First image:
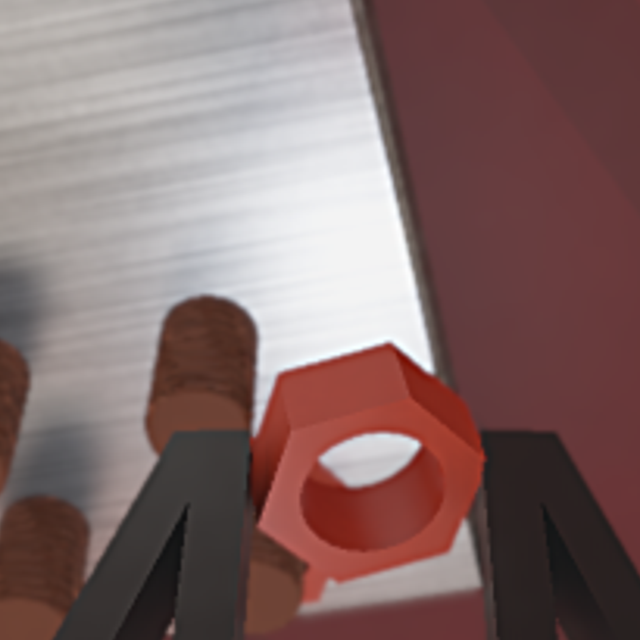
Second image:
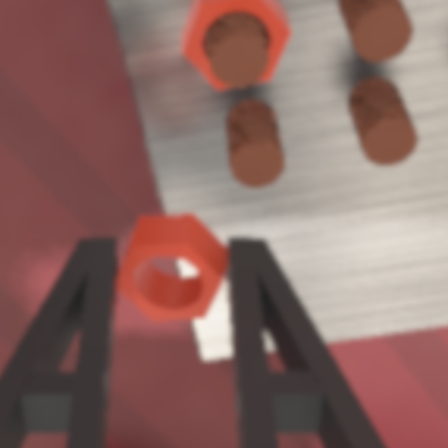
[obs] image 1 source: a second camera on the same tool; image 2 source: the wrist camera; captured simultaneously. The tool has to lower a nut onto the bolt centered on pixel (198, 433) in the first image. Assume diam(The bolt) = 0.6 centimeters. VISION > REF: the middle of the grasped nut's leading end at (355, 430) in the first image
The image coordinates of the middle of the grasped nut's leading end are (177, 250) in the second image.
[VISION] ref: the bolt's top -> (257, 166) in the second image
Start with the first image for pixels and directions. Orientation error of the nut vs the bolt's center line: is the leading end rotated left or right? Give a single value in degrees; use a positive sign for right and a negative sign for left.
-10

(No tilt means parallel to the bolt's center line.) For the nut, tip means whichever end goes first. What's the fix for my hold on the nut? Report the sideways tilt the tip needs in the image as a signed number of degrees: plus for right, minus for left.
10°

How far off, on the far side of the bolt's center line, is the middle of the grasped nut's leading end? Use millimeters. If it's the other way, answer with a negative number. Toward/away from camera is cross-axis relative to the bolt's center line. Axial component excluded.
-6.3

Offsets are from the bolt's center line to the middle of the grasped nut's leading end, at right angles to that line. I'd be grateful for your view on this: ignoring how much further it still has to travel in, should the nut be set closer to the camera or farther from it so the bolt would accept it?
farther
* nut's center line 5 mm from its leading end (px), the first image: (372, 493)
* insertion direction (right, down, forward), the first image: [0.00, -0.59, 0.81]
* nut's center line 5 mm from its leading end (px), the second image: (168, 283)
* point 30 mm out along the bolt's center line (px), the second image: (287, 377)
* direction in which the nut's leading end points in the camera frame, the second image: [0.17, -0.60, 0.78]
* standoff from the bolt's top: 7.1 mm
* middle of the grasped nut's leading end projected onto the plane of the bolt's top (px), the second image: (176, 210)
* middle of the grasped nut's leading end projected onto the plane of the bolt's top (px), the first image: (355, 346)

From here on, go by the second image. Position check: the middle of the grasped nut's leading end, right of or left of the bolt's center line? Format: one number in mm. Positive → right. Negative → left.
-8.9

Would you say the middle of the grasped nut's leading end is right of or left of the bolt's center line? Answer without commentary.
left

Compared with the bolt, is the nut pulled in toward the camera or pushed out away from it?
Pushed out
